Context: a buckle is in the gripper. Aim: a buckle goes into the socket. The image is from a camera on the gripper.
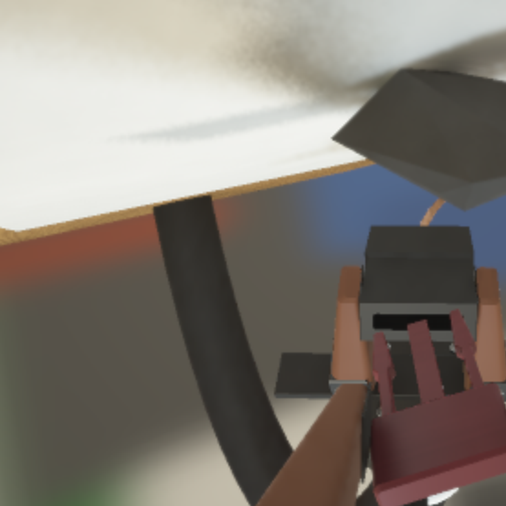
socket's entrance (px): (418, 322)
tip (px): (418, 327)
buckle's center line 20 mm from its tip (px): (429, 379)
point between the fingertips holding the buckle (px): (442, 412)
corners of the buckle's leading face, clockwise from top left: (373, 333), (458, 308), (462, 321), (377, 346)
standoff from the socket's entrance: 16.7 mm
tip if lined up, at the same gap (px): (417, 354)
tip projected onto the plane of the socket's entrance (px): (418, 296)

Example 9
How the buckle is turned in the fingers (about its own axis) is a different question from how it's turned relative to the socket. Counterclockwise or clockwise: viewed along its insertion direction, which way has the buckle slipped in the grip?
It has slipped counterclockwise in the grip.

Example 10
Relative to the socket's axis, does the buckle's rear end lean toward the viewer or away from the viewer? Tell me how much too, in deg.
6° away

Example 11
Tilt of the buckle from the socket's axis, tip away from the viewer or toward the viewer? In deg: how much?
6° toward

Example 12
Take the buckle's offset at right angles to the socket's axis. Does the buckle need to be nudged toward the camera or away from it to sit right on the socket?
Away from it

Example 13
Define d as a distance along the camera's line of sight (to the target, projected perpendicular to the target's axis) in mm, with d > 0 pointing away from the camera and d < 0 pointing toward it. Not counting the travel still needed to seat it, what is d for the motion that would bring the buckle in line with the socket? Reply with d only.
9.6

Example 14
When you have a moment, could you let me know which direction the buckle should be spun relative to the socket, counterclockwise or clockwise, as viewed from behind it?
Clockwise

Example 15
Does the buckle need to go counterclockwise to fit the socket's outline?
No
